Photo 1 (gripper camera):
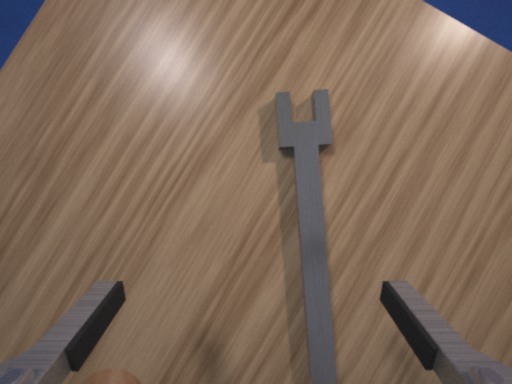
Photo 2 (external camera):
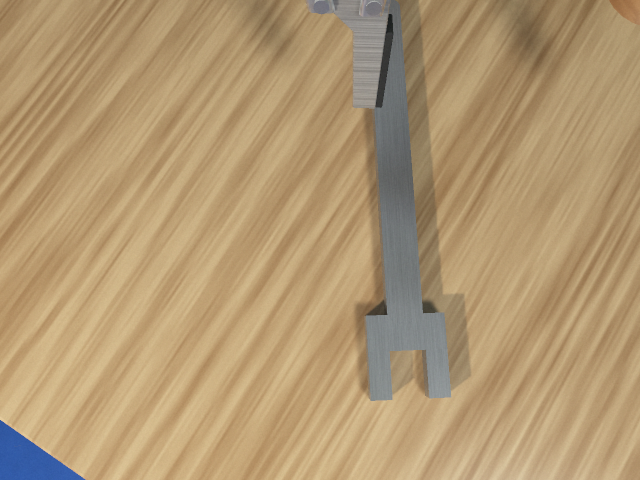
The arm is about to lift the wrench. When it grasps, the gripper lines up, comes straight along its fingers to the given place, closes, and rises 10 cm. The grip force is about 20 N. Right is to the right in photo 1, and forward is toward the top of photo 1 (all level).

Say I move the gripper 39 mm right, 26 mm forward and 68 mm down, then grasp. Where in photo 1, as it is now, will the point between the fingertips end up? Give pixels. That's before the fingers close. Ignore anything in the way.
(309, 218)

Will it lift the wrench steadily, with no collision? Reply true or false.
true

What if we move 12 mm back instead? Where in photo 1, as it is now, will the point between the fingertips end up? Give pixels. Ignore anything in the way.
(253, 319)

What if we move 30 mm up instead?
(253, 323)

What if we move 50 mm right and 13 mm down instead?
(357, 280)

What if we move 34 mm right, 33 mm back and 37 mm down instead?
(314, 327)
